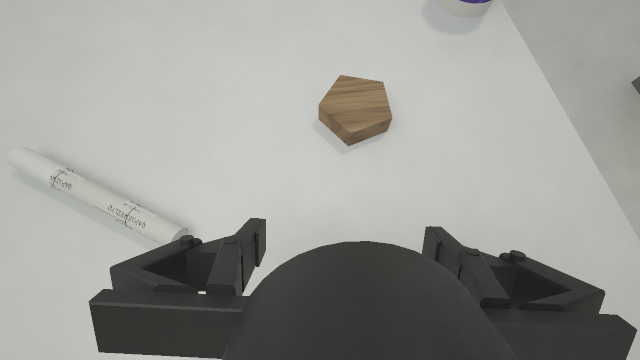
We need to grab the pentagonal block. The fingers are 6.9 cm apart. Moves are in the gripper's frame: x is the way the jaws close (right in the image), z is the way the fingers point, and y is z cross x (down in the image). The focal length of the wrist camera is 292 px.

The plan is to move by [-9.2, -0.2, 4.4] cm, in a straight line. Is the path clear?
Yes

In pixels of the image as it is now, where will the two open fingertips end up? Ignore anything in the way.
[126, 190] and [242, 195]

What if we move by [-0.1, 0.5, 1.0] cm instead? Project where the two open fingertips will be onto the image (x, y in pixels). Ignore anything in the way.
[268, 234] and [413, 241]

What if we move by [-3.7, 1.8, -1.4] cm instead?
[170, 284] and [336, 292]
